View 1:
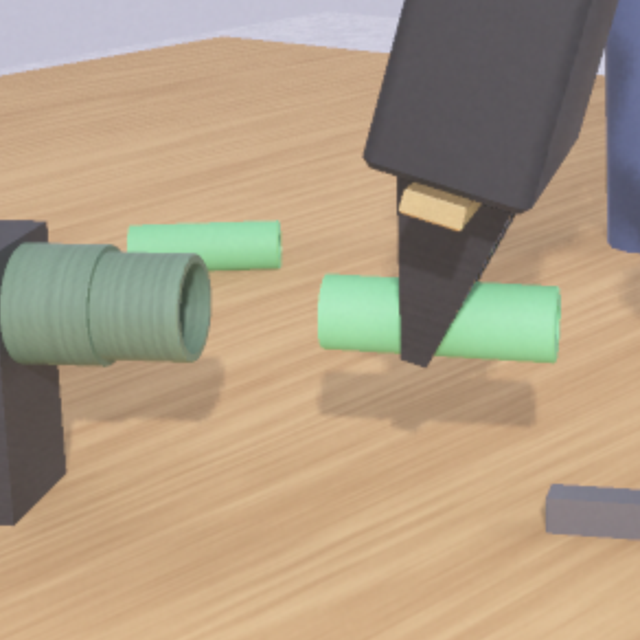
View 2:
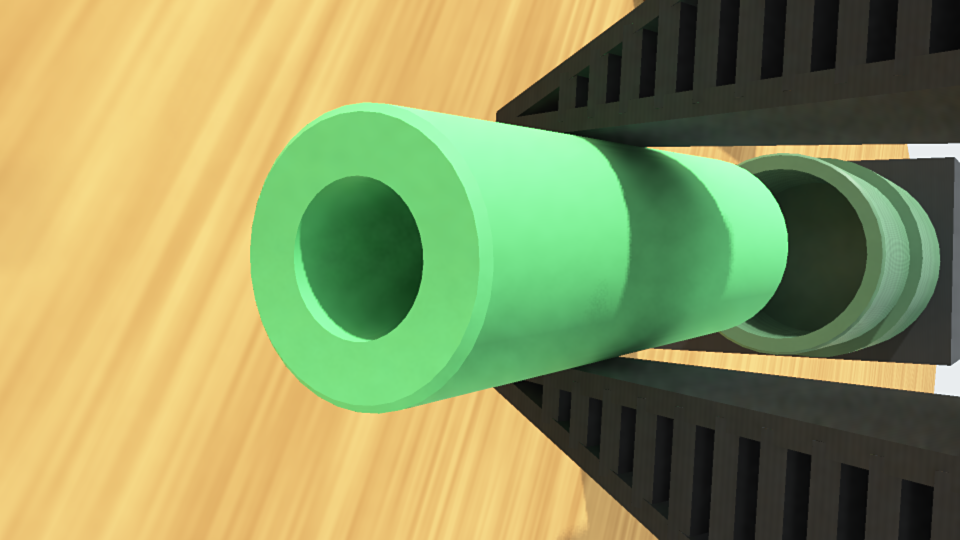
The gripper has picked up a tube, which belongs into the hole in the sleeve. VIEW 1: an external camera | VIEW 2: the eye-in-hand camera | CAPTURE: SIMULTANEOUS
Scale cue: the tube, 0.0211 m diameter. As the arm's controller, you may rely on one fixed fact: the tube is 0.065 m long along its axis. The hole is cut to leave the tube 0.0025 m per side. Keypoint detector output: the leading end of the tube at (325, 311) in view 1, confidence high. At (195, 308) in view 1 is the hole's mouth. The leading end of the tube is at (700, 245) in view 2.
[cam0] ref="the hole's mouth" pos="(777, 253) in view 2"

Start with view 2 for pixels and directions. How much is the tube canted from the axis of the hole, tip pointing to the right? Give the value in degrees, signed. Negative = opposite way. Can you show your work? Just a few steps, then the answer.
Tip at (700, 245)
50 mm back along its center line: (478, 254)
If it were straight, that would be at (501, 226)
The difference has a component of 24.1 px to the left
At about 10.96 px/mm, that's 24.1 / 10.96 = 2.2 mm
Its back end leans asin(2.2 / 50) = 3° that way, so its tip points to the right
Answer: +3
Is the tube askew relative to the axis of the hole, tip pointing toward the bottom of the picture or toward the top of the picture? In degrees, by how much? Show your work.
Tip at (700, 245)
50 mm back along its center line: (478, 254)
If it were straight, that would be at (501, 226)
The difference has a component of 27.6 px toward the bottom of the picture
At about 12.58 px/mm, that's 27.6 / 12.58 = 2.2 mm
Its back end leans asin(2.2 / 50) = 3° that way, so its tip points toward the top of the picture
Answer: 3 deg up
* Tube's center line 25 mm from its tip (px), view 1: (412, 316)
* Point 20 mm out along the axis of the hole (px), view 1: (261, 310)
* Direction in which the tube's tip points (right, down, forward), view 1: [-0.98, -0.04, 0.19]
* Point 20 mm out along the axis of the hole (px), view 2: (741, 250)
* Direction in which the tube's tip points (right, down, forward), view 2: [0.54, -0.03, 0.84]
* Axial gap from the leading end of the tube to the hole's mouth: 38.6 mm
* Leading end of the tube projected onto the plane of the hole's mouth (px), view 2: (779, 253)
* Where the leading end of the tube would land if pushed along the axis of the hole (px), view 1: (195, 307)
